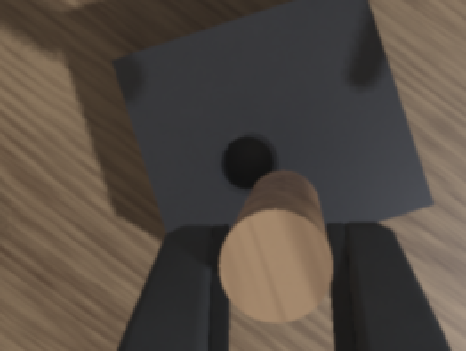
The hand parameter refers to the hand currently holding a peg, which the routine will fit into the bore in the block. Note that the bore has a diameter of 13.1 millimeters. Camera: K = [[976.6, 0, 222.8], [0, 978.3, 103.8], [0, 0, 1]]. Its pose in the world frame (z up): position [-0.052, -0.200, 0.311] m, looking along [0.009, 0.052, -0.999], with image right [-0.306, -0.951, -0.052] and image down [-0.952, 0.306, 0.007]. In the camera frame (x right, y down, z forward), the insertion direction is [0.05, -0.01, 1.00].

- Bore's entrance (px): x=246, y=163
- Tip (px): x=283, y=205
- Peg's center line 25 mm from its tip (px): x=281, y=221
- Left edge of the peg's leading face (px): x=248, y=205
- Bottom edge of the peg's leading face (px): x=283, y=240
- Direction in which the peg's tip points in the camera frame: [0.07, 0.00, 1.00]
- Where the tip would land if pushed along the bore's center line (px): x=281, y=176
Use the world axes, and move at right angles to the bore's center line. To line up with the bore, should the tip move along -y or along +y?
+y
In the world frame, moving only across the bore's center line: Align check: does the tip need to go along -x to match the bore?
No
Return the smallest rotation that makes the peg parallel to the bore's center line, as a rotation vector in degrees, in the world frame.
[1, -1, 0]
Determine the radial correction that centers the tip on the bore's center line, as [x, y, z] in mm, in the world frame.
[5.8, 7.0, 0.0]
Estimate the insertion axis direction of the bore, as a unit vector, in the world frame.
[0.00, 0.00, -1.00]
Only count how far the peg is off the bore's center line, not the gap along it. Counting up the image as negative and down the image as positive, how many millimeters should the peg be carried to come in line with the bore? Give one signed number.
-3.3 mm
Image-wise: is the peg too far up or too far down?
Too far down
